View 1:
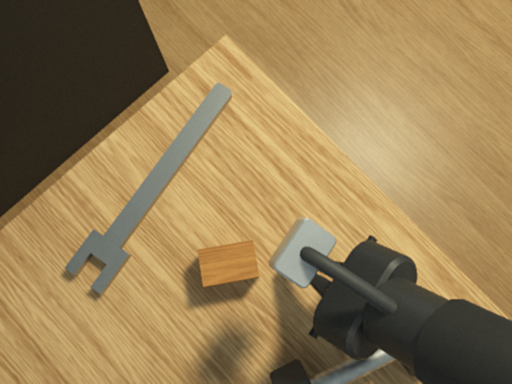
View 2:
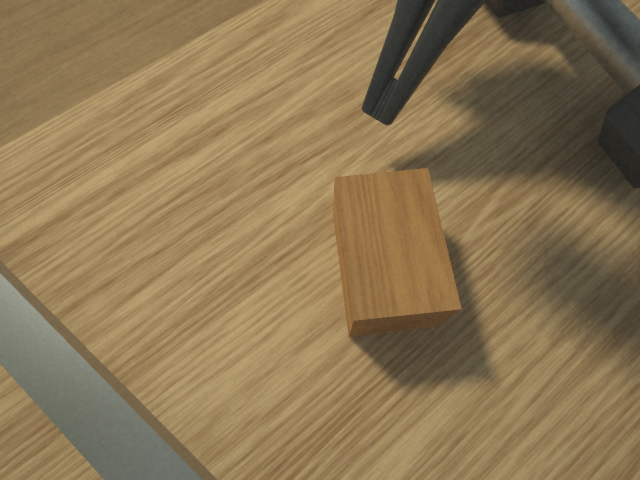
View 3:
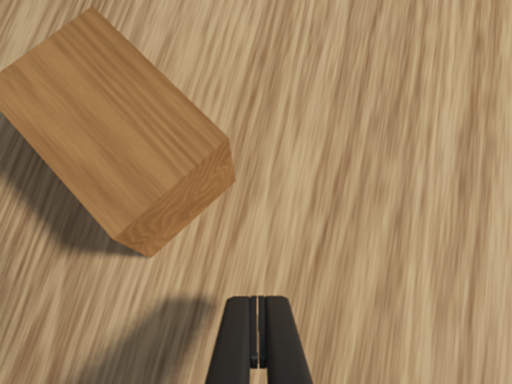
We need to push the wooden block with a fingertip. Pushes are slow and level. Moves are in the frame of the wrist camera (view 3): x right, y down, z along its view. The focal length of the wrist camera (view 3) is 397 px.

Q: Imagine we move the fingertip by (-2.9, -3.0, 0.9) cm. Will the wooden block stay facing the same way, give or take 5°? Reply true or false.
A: true

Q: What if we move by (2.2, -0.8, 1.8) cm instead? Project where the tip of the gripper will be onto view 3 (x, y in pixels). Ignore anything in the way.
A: (325, 258)
